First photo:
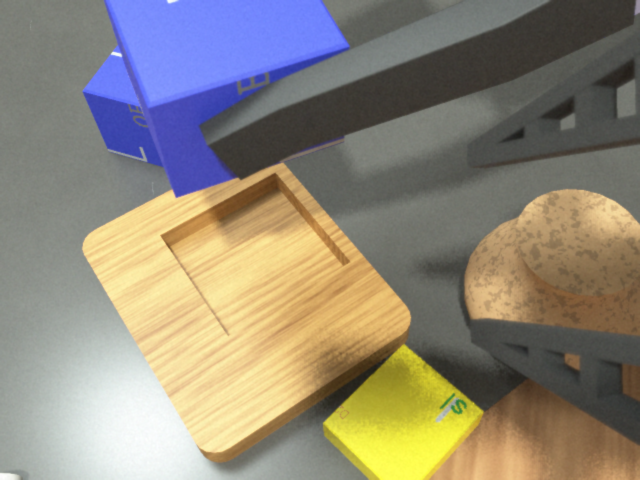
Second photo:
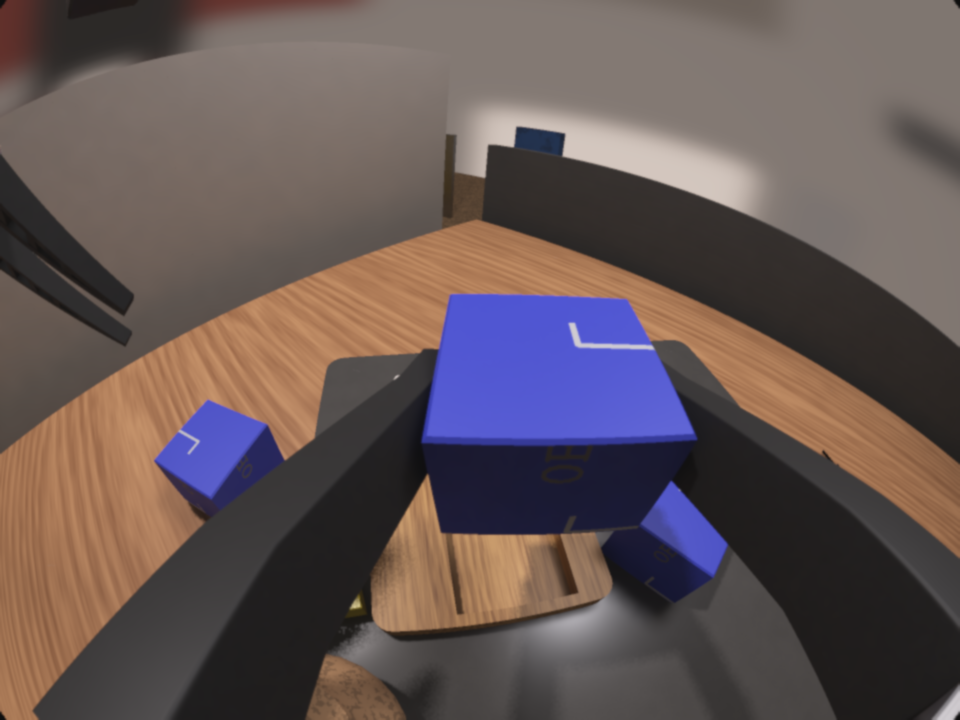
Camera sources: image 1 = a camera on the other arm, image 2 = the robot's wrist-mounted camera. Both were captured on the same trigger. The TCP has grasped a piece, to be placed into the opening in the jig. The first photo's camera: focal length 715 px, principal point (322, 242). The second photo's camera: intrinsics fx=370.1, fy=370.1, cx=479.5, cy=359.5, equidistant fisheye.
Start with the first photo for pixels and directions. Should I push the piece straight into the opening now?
No. Swing the piece's top 4° away from the camera, pivoting on its lower end. Roll it 11° counterclockwise, as seen from its top. Shift the piece 3.4 mm left and 1.8 mm away from the camera. Then slide it straight in.
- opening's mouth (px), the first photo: (253, 248)
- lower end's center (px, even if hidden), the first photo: (232, 107)
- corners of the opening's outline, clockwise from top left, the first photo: (159, 235), (275, 172), (350, 261), (228, 336)
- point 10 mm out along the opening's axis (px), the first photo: (250, 236)
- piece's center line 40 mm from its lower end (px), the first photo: (219, 19)
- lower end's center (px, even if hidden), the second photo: (536, 456)
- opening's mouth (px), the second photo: (507, 551)
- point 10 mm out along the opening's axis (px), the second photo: (510, 544)
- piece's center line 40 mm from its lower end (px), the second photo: (551, 367)
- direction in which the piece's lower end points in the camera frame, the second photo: [0.00, 0.78, 0.63]
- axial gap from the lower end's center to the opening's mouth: 91.9 mm
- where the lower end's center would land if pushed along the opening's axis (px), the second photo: (503, 556)
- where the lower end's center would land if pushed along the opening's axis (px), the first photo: (261, 249)
